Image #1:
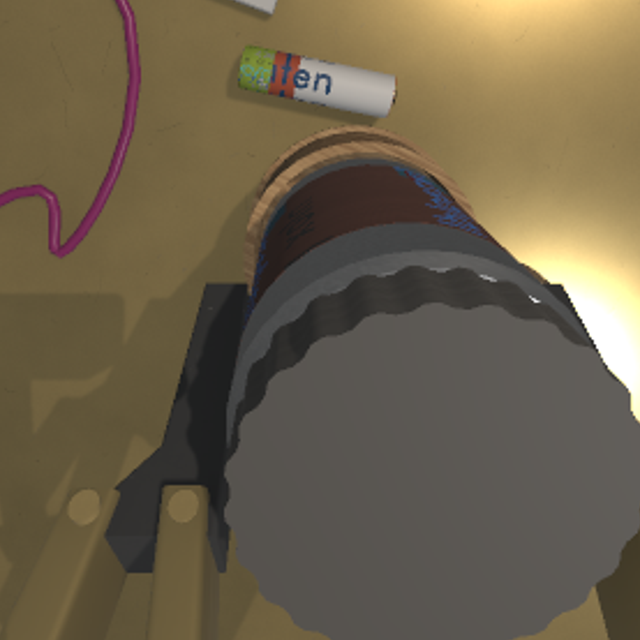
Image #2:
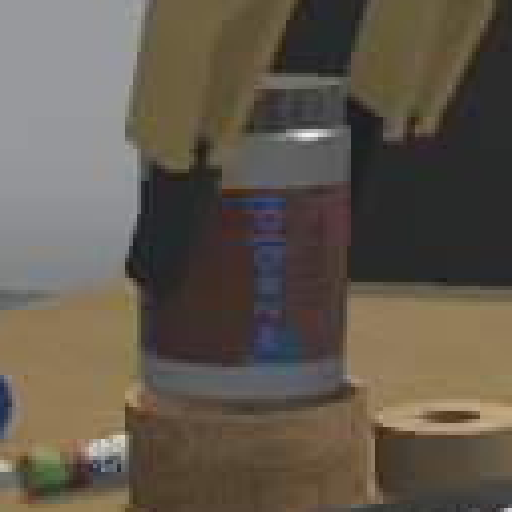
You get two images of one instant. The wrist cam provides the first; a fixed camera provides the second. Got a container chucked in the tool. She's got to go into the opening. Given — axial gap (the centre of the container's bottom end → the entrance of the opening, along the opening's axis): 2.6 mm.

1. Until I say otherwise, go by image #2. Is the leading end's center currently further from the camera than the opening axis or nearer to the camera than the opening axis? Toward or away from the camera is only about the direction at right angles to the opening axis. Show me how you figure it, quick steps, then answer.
Image #2: leading end at (240, 383), opening at (244, 392)
Image #1: leading end at (363, 258), opening at (362, 260)
Let g be the gap along the axis, d the offset away from image #2's camera, and s the offset to the right in image #2
s ≈ -1.2 mm
In image #2 it looks 2.8 mm out along the axis: 0.98 g + 0.2 d = 2.8
In image #1 it looks 0.5 mm across the axis (right is positive): 0.88 d + 0.48 s = 0.5
Solving: g = 2.6 mm, d = 1.2 mm
Answer: further

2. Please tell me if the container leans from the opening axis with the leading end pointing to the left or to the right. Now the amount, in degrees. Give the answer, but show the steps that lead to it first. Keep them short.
Leading end at (240, 383)
50 mm back along its center line: (242, 216)
If it were straight, that would be at (234, 215)
The difference has a component of 8.1 px to the right
At about 3.44 px/mm, that's 8.1 / 3.44 = 2.4 mm
Its tail end leans asin(2.4 / 50) = 3° that way, so its leading end points to the left
Answer: left, 3 degrees

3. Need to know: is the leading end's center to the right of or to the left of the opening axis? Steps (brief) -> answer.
Leading end at (240, 383), opening at (244, 392)
Gap along the axis ≈ 2.6 mm
Pushed straight in, it lands at (240, 391)
Its miss has a component of 4.0 px to the left
Scale that way ≈ 3.38 px/mm
Offset = 4.0 / 3.38 = 1.2 mm
Answer: left
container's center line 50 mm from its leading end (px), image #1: (390, 346)
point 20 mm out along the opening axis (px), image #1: (369, 285)
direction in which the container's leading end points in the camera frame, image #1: [-0.02, -0.24, 0.97]
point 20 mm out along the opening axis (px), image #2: (242, 326)
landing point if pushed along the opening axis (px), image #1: (362, 255)

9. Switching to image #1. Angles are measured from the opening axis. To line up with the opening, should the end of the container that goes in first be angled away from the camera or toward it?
away

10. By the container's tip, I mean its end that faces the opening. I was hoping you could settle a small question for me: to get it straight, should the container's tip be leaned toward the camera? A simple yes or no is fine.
No

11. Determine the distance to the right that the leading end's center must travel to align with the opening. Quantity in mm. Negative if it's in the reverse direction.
-0.5

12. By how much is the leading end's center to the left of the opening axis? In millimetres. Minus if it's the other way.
-0.5
